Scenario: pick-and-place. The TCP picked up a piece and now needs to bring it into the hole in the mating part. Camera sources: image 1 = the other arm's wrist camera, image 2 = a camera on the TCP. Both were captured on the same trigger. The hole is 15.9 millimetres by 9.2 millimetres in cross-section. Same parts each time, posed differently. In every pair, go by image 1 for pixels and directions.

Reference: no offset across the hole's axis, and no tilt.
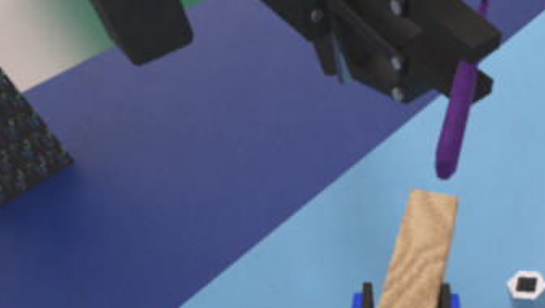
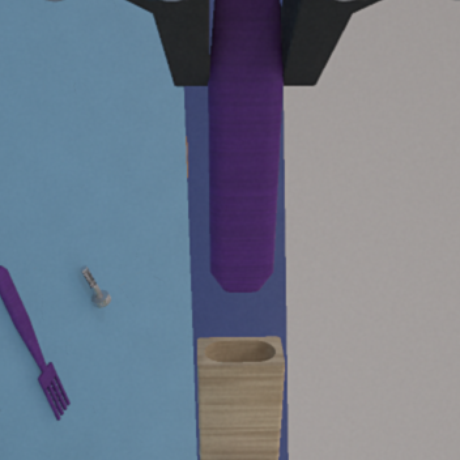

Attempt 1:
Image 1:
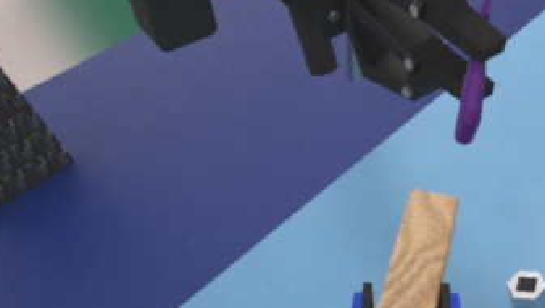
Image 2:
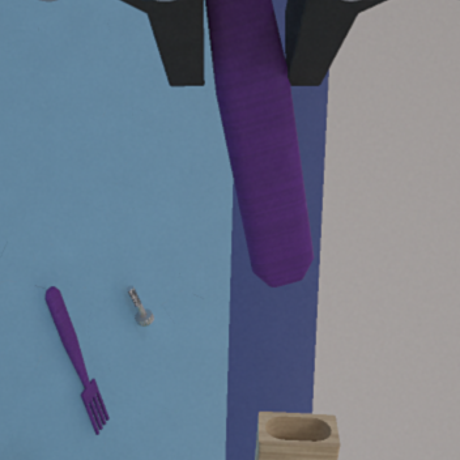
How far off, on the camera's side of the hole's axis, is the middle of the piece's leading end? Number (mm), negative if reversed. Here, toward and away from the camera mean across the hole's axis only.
-5.8
